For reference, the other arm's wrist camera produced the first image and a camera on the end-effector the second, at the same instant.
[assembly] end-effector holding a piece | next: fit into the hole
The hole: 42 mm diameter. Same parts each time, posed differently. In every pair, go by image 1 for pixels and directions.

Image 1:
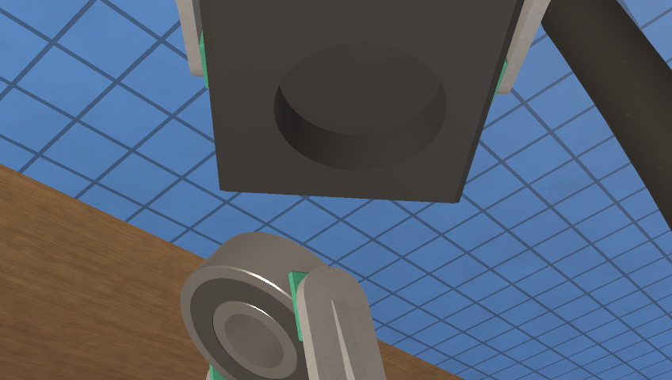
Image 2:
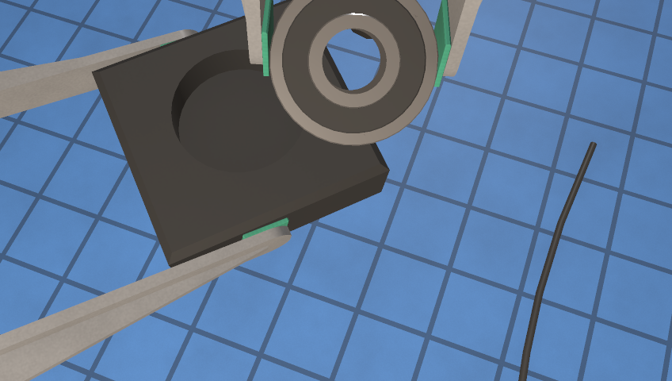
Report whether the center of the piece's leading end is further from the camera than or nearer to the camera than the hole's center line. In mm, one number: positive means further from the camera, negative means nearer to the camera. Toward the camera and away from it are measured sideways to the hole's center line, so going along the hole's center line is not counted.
27.8

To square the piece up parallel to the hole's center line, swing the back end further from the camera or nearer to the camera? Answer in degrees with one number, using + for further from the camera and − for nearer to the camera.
15

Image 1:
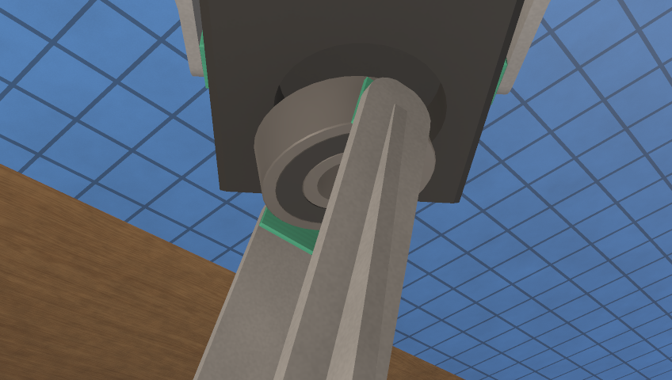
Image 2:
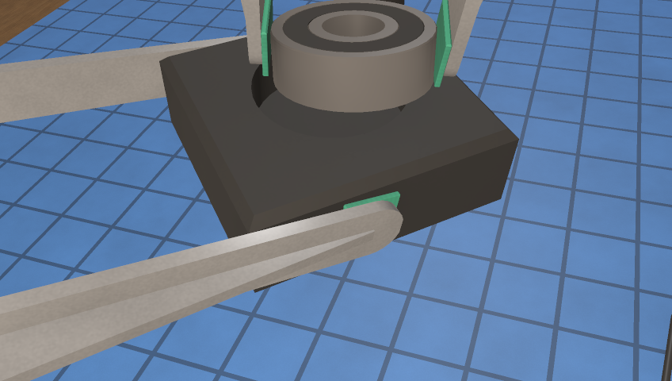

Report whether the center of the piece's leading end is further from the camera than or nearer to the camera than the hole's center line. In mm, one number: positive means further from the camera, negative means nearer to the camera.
3.6

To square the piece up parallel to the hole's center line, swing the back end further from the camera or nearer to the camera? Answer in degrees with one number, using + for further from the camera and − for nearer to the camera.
-5

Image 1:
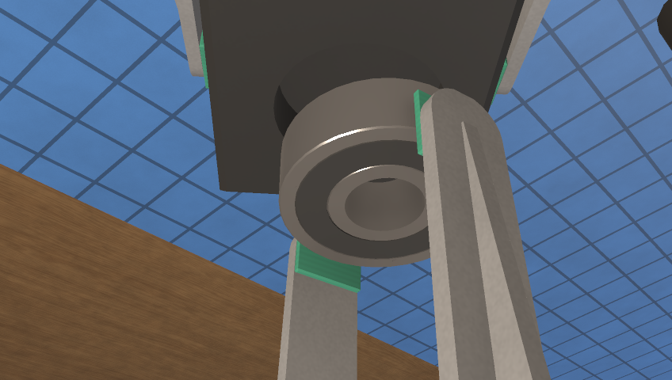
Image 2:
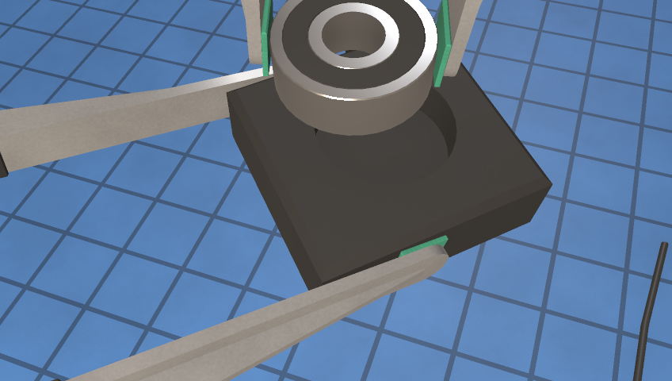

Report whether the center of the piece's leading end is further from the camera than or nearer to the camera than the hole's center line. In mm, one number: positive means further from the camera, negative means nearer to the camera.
-10.5

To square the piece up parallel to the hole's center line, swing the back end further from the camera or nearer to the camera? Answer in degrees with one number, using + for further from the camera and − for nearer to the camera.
2

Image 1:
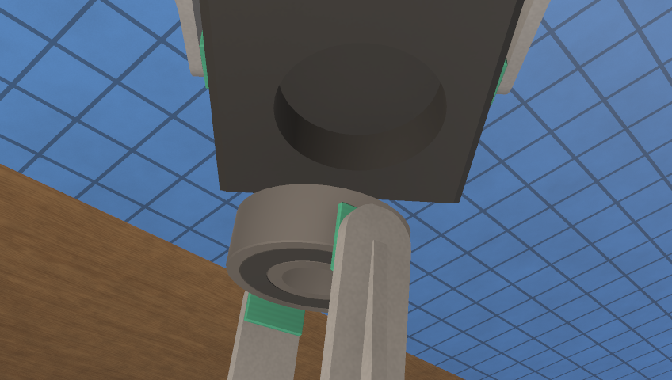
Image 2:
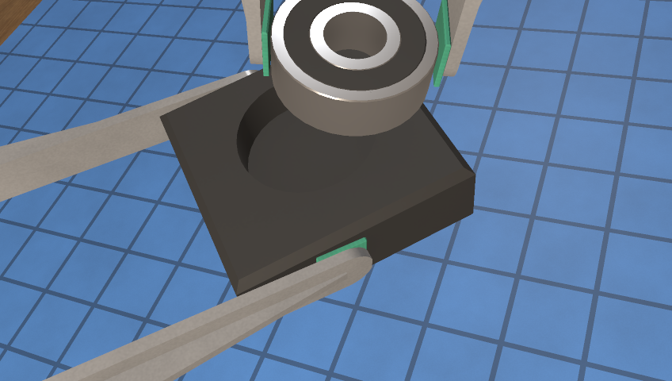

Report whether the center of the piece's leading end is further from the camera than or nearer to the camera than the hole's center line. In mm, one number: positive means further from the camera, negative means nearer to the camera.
14.1

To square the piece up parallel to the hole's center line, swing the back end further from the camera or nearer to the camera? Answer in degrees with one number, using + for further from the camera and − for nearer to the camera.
-10

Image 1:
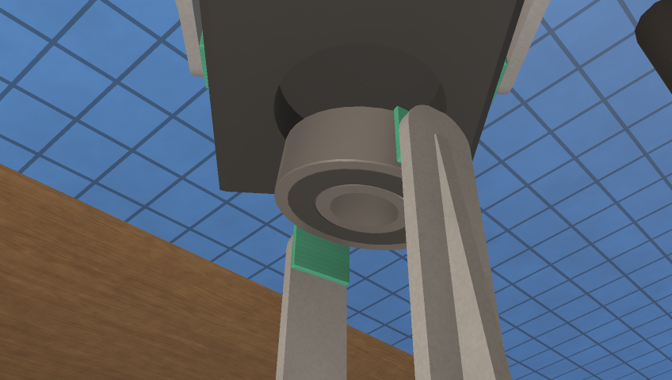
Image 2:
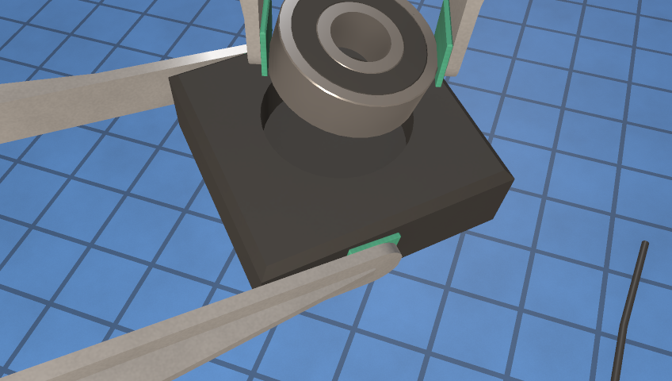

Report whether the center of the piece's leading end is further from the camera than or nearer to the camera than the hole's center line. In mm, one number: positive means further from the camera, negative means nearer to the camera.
2.9

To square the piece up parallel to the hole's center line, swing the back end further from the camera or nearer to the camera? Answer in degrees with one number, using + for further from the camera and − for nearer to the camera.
-10

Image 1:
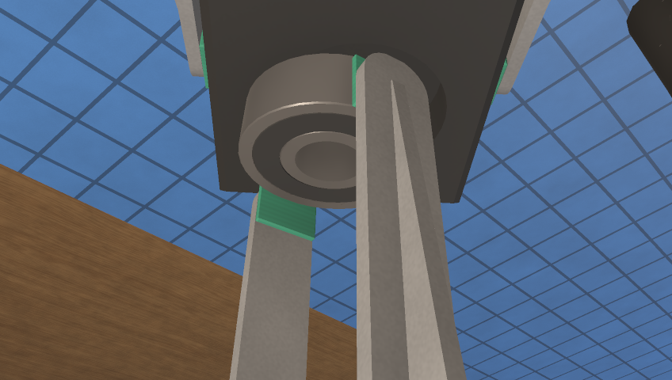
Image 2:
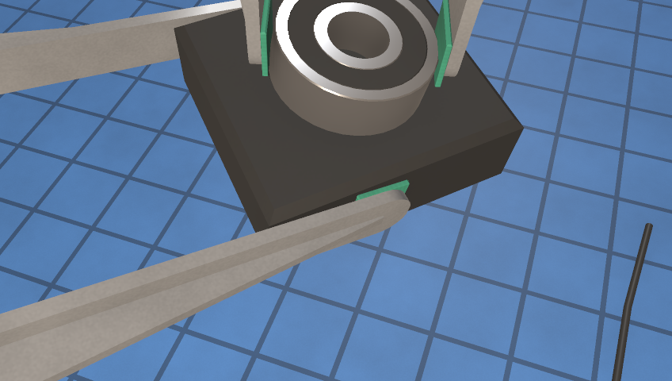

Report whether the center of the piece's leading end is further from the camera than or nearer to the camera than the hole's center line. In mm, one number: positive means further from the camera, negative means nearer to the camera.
-3.4

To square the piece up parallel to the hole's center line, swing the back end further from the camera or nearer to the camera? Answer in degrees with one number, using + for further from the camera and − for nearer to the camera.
-8
